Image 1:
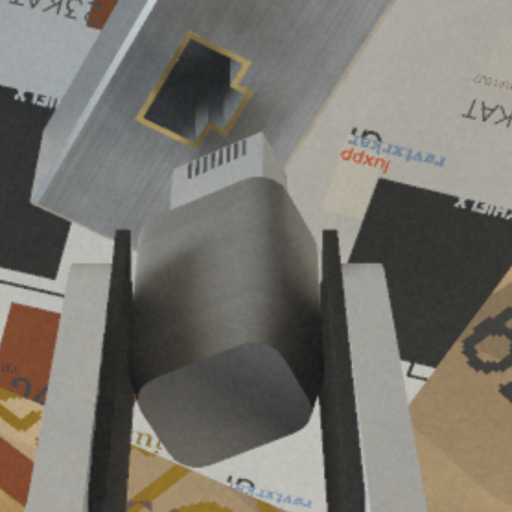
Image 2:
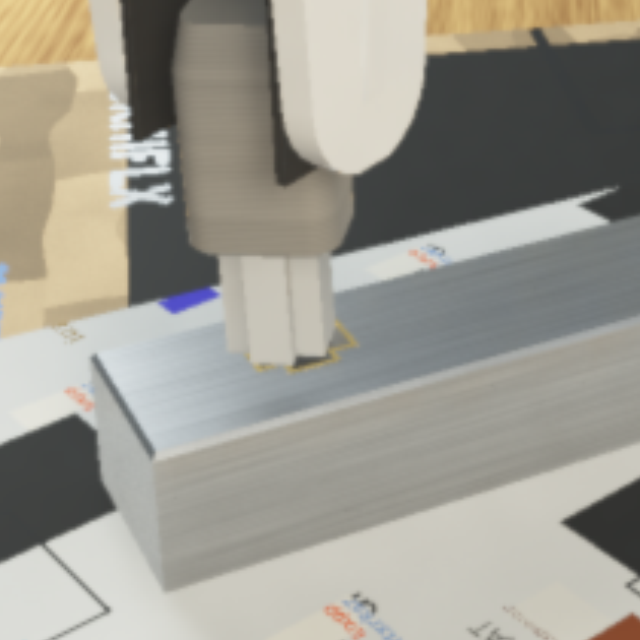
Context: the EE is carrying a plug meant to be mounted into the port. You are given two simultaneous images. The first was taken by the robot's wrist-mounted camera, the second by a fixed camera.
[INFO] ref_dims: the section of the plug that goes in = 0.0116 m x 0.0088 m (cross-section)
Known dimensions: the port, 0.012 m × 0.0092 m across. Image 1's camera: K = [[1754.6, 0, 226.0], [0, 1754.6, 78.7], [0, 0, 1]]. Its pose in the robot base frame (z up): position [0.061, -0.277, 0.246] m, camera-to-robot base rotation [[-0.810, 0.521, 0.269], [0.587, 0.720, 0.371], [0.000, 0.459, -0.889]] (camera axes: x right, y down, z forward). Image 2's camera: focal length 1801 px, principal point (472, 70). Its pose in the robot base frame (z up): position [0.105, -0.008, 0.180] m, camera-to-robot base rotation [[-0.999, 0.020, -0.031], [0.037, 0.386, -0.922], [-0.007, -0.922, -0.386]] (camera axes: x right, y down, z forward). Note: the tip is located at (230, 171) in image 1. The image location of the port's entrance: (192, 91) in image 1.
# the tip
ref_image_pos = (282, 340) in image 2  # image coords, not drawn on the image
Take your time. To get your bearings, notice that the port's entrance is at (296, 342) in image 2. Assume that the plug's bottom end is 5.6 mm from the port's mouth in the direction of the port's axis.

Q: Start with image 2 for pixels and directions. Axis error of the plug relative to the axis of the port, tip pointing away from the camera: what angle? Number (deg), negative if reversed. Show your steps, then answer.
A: If it were straight, the plug would be seen about 59° from end-on
It's seen about 59° from end-on
Its rear end leans 59 - 59 = 0°
=> 0
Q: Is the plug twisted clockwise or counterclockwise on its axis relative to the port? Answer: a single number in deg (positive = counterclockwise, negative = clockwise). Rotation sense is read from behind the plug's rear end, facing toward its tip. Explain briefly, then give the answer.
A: Across its tip, its midline runs from (234, 338) to (330, 342)
Matched to the port, that would run from (236, 354) to (327, 327)
So it's rolled about 34° clockwise
=> -34
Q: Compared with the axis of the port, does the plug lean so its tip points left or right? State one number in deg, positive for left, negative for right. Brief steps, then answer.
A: Tip at (282, 340)
30 mm back along its center line: (263, 111)
If it were straight, that would be at (269, 109)
The difference has a component of 6.6 px left
At about 8.97 px/mm, that's 6.6 / 8.97 = 0.7 mm
Its rear end leans asin(0.7 / 30) = 1° that way, so its tip points right
=> -1
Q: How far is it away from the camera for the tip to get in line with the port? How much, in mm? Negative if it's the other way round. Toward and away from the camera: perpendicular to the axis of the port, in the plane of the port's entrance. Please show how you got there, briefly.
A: Image 2: tip at (282, 340), port at (296, 342)
Image 1: tip at (230, 171), port at (192, 91)
Let g be the gap along the axis, d the offset away from image 2's camera, and s the offset to the right in image 2
s ≈ -1.6 mm
In image 2 it looks 0.3 mm out along the axis: 0.86 g + 0.52 d = 0.3
In image 1 it looks 9.2 mm out along the axis: 0.46 g - 0.65 d - 0.61 s = 9.2
Solving: g = 5.6 mm, d = -8.7 mm
=> 8.7
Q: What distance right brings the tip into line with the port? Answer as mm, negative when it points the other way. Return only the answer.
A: 1.6
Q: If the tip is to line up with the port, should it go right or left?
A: right
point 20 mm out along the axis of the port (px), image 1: (189, 177)
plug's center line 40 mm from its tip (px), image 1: (225, 387)
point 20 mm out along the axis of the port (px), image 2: (288, 198)
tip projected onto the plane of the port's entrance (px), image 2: (284, 381)
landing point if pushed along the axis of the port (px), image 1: (230, 147)
